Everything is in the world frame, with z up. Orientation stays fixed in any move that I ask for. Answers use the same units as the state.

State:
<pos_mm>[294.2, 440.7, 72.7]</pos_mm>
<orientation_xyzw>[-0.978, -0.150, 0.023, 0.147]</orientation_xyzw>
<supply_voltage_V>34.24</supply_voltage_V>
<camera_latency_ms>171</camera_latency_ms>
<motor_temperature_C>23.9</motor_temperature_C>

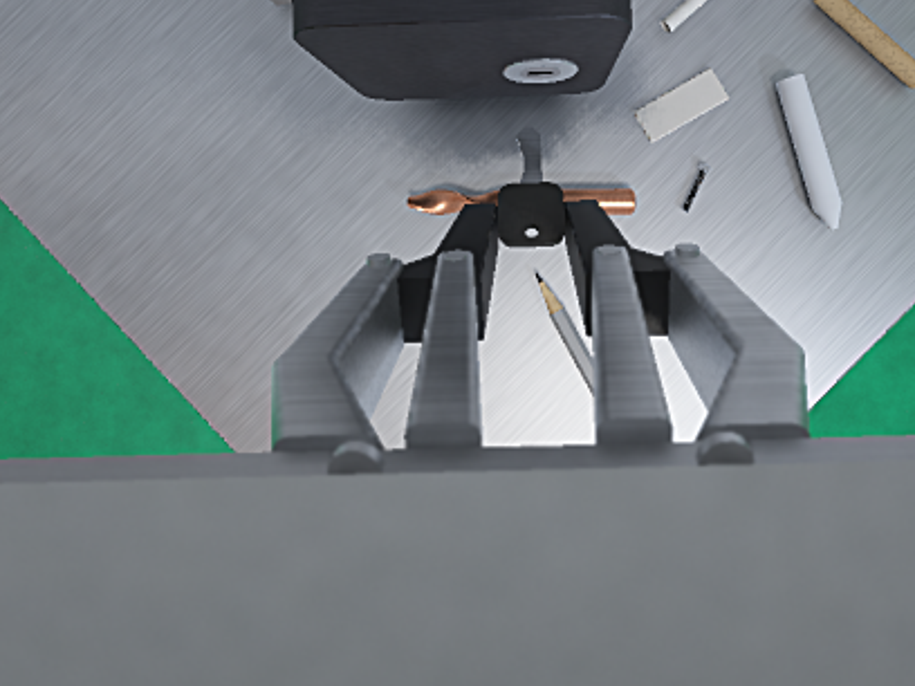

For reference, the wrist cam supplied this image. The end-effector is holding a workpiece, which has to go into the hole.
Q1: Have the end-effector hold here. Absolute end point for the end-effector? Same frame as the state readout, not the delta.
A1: [294.2, 440.7, 72.7]
